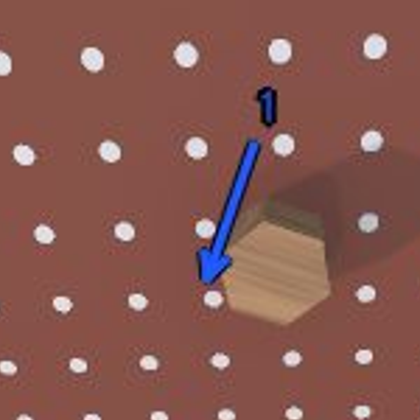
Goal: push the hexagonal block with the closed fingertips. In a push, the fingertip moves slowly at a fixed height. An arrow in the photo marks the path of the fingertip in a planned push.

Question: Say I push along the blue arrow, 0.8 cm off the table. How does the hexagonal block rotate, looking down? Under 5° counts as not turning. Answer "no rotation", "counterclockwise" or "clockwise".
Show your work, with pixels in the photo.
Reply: The push goes from (253, 144) to (207, 277).
In the photo, it goes mostly down.
The center of mass is at (275, 263).
The push's line passes left of the center of mass.
Pushing down, left of the center of mass, turns it counterclockwise.
Answer: counterclockwise
